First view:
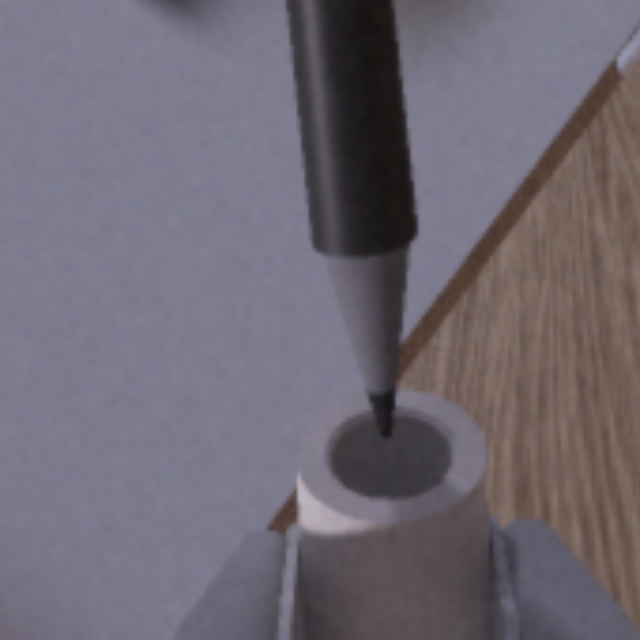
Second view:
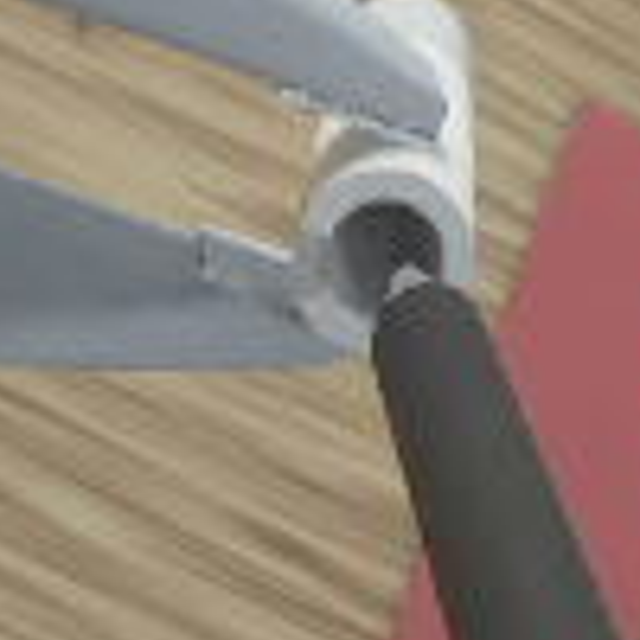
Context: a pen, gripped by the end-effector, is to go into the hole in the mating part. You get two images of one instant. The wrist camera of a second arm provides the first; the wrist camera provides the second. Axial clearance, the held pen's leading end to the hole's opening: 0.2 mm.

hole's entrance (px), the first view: [391, 450]
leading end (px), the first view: [386, 434]
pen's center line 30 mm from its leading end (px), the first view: [347, 69]
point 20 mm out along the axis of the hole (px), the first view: [381, 215]
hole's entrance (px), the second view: [382, 261]
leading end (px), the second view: [401, 265]
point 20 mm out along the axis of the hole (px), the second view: [371, 361]
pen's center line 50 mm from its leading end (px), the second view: [503, 559]
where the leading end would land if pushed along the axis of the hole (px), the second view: [401, 264]
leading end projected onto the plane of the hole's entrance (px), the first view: [386, 437]

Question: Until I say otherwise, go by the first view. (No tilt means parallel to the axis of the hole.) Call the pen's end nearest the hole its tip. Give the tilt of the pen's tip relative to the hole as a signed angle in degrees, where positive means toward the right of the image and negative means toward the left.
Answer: +4°

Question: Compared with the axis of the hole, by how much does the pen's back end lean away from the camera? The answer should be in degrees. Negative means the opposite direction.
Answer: 8

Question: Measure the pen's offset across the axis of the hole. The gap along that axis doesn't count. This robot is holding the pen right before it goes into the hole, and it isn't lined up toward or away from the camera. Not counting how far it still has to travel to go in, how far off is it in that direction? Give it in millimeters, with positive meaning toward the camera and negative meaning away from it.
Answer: -1.6 mm

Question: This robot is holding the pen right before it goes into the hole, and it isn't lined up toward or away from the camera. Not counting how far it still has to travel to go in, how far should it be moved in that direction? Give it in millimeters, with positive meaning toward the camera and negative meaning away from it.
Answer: +1.6 mm
